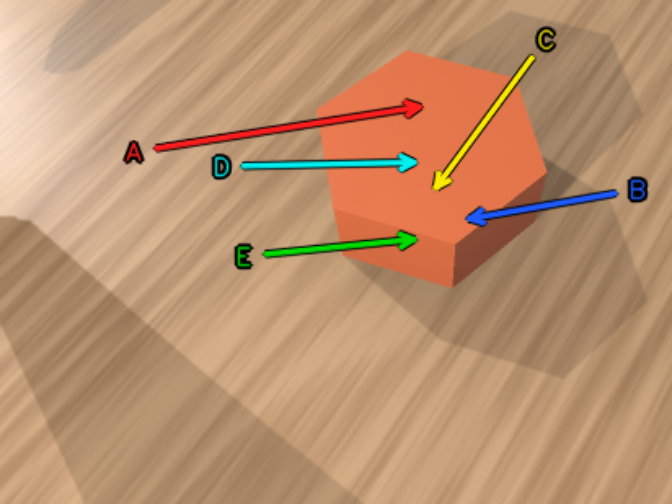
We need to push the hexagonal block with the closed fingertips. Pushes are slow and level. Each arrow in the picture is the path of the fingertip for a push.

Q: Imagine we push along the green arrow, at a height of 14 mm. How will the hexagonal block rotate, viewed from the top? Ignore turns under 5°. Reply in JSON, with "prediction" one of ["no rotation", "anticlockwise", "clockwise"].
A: {"prediction": "anticlockwise"}
